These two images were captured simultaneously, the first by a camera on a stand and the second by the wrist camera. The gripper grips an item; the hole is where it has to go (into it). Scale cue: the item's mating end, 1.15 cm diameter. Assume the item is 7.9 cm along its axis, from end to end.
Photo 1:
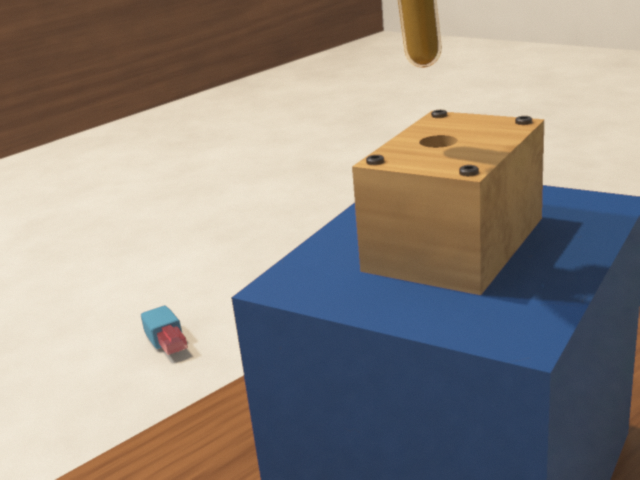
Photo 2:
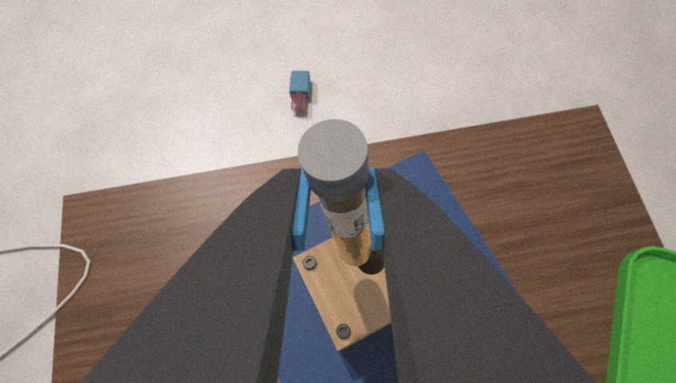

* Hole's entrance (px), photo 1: (438,141)
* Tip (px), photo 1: (425,66)
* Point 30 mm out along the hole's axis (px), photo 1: (435,50)
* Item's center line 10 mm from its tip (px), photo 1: (421,34)
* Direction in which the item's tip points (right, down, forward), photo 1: [0.17, 0.89, 0.42]
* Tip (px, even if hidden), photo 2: (355,254)
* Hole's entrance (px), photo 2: (371,259)
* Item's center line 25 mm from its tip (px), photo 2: (350,233)
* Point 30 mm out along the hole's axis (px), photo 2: (374,242)
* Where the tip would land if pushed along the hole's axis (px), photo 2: (354,268)
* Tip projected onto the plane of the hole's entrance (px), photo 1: (428,148)
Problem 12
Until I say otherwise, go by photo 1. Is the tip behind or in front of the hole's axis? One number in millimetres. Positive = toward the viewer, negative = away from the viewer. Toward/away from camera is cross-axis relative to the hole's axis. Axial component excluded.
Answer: 7.0
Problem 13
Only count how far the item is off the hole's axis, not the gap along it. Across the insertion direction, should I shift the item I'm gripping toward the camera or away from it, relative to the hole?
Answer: I should shift it away from the camera.
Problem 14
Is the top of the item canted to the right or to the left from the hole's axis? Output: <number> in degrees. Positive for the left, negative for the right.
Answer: 5
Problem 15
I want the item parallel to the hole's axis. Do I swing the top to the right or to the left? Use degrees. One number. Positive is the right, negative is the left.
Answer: 5
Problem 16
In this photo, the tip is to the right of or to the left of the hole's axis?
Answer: Left
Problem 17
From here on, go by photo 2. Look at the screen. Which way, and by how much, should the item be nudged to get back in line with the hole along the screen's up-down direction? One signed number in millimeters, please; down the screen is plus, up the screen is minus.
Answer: -3.5 mm
